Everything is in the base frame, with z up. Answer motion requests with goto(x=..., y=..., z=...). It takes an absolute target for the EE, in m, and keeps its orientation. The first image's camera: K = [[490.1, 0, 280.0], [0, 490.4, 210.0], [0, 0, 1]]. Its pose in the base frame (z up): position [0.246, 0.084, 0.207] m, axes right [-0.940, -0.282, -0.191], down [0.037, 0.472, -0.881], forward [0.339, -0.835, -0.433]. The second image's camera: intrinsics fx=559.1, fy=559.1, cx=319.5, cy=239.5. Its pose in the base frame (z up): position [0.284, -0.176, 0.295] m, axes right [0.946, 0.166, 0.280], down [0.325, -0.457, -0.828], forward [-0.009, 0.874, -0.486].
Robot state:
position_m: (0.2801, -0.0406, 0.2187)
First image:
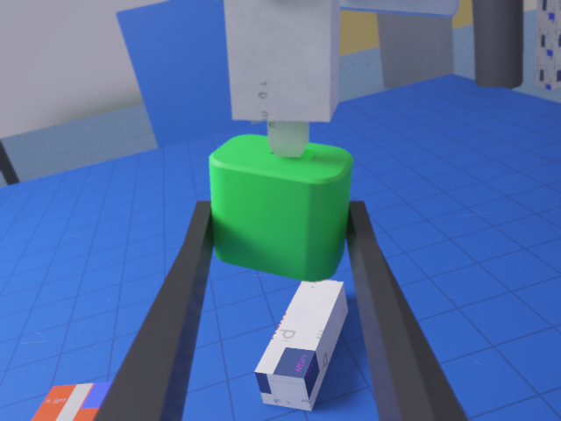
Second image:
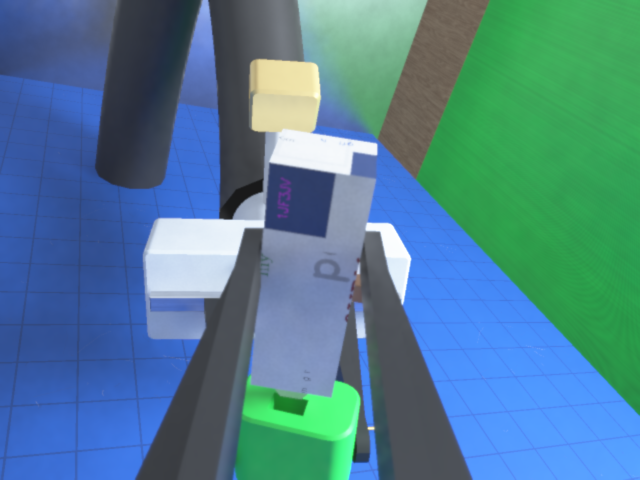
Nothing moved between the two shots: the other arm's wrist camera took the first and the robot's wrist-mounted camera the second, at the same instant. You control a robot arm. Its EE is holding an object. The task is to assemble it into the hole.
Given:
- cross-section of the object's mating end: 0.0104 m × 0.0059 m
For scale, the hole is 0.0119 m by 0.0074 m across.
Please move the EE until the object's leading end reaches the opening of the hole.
goto(x=0.2802, y=-0.0448, z=0.2178)

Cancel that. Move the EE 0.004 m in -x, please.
goto(x=0.2761, y=-0.0406, z=0.2187)
